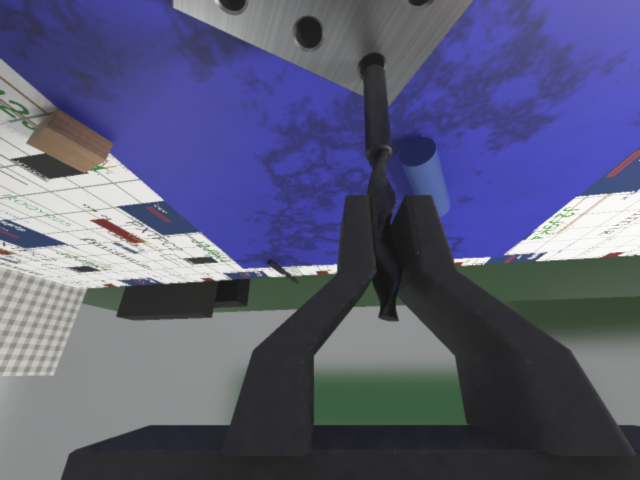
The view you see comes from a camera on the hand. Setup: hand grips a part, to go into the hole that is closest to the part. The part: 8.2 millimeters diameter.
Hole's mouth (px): (371, 67)
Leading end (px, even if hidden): (374, 74)
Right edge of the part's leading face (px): (382, 71)
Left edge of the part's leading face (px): (365, 76)
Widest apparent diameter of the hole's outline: 28 px
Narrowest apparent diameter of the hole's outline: 23 px
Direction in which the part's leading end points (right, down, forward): [0.05, -0.90, 0.43]
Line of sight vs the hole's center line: 33°
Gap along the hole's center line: 2.3 mm
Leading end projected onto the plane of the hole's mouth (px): (373, 70)
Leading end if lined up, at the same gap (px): (372, 71)
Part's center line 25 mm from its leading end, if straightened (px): (380, 121)
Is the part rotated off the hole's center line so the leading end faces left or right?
Right
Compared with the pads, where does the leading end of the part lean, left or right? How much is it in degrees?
3° right
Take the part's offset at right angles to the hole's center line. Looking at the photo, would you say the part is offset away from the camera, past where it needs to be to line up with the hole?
Yes
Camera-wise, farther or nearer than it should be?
Farther
